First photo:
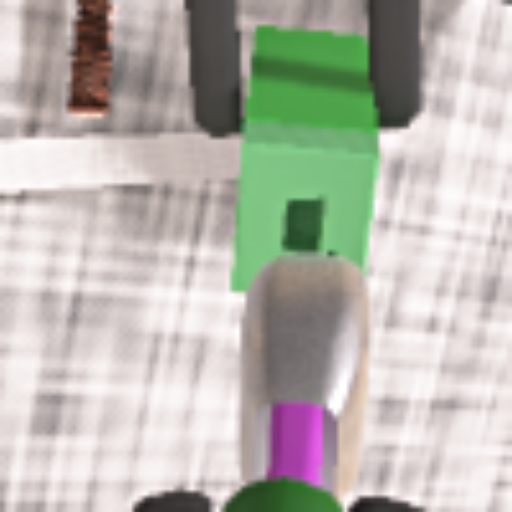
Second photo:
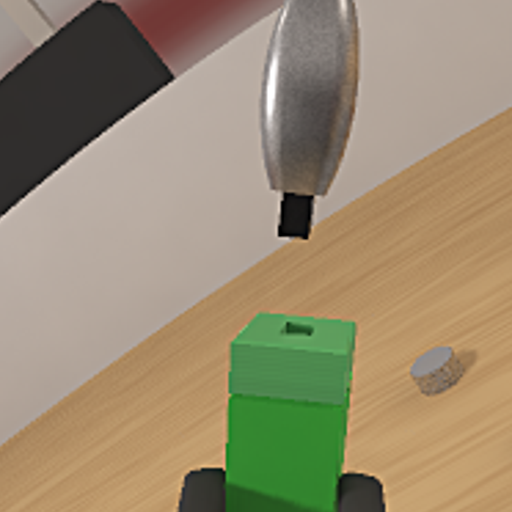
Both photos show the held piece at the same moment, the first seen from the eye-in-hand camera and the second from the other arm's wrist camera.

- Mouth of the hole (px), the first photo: (303, 226)
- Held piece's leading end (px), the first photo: (315, 280)
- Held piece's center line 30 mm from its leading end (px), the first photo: (293, 472)
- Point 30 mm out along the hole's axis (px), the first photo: (301, 391)
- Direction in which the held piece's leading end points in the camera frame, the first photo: [0.09, -0.61, 0.79]
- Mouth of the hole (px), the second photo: (298, 329)
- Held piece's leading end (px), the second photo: (294, 235)
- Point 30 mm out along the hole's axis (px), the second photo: (315, 71)
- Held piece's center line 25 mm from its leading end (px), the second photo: (320, 20)
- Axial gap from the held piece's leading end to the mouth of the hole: 11.0 mm
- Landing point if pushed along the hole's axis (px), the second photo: (288, 328)
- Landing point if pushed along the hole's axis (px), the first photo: (315, 227)

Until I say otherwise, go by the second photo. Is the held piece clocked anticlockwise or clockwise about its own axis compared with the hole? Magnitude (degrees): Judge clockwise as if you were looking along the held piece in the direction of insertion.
Anticlockwise, 4°

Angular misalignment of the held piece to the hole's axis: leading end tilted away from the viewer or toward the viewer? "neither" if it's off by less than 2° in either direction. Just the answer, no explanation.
neither

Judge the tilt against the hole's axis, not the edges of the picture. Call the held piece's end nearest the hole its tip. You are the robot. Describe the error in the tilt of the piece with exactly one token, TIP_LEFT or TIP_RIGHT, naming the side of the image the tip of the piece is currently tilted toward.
TIP_LEFT

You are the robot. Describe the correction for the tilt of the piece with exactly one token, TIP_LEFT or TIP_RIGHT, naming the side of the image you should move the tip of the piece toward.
TIP_RIGHT

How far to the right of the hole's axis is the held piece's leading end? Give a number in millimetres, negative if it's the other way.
-1.1

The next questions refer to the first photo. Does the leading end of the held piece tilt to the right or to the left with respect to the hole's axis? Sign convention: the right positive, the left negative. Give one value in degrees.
3
